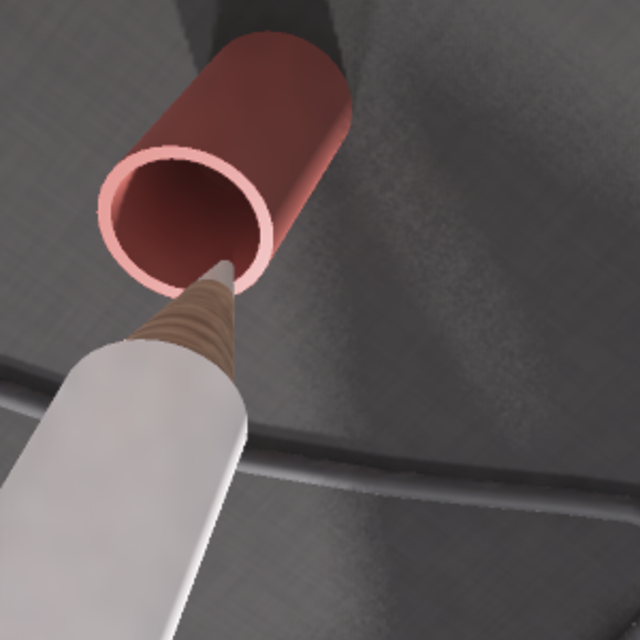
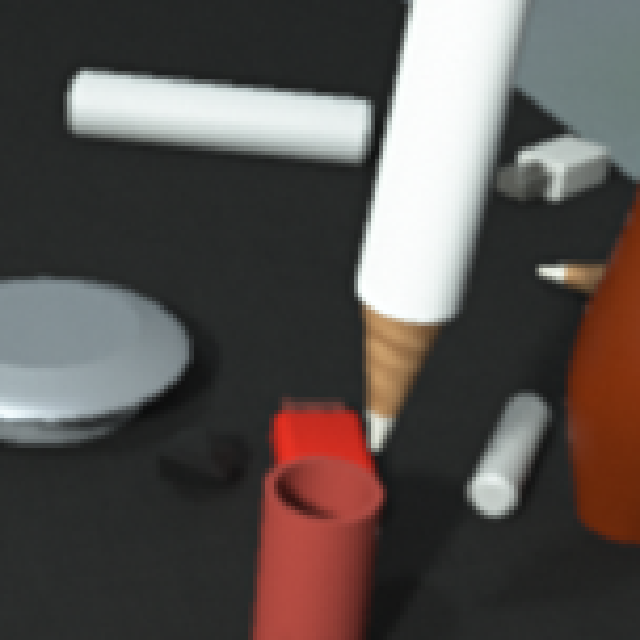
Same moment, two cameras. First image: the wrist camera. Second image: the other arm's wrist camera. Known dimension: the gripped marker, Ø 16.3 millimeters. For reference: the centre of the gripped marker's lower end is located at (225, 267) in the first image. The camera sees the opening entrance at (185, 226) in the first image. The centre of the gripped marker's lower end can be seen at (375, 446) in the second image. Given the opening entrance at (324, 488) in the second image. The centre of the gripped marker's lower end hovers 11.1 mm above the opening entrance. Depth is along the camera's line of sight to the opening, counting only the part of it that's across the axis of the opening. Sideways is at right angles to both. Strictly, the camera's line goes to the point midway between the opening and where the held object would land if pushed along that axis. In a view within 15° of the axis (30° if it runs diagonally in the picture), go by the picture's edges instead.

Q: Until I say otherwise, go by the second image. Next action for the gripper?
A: Swing the gripped marker's back end 5° to the left and 2° further from the camera, pivoting on its leading end. Move the gripped marker 7.7 mm to the left and 2.8 mm further from the camera. Then slide it straight in.
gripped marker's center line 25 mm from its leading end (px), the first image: (164, 395)
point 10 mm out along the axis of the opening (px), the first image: (154, 268)
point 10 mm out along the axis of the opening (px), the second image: (329, 437)
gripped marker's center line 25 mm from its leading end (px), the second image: (404, 314)
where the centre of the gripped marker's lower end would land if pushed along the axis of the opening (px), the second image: (369, 503)
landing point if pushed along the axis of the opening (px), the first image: (256, 219)
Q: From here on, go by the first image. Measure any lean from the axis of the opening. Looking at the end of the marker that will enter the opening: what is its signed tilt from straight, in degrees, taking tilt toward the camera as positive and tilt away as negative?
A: -3°
